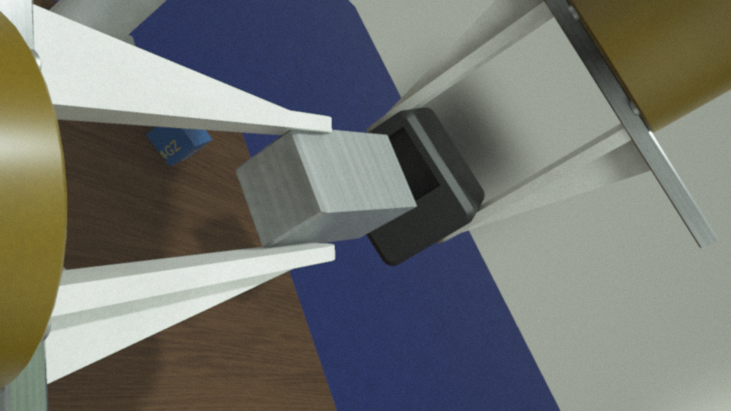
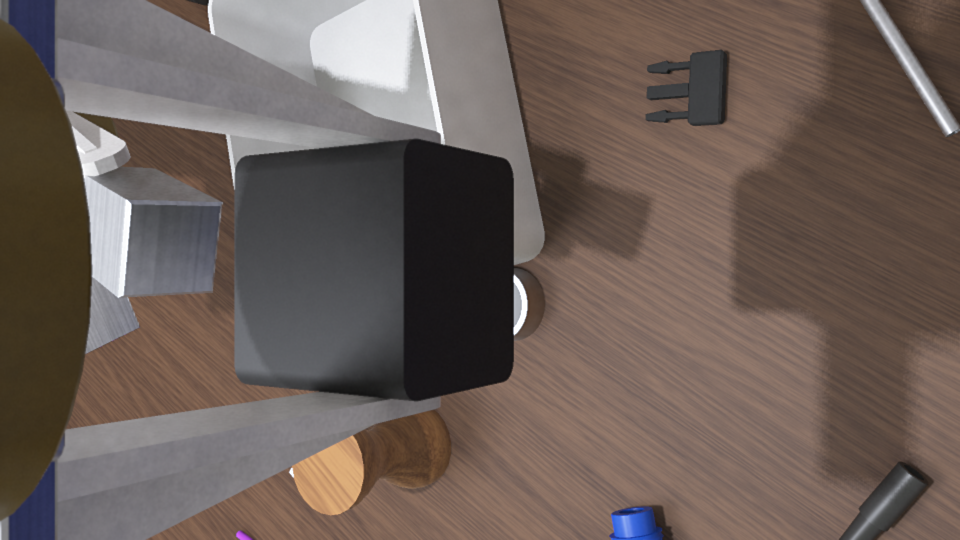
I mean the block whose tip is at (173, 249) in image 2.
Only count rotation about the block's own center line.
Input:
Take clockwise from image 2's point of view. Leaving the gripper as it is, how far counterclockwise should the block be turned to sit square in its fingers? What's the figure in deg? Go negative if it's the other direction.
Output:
24.8
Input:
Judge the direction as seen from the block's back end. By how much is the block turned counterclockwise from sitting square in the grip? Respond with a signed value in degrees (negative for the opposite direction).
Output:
24.8
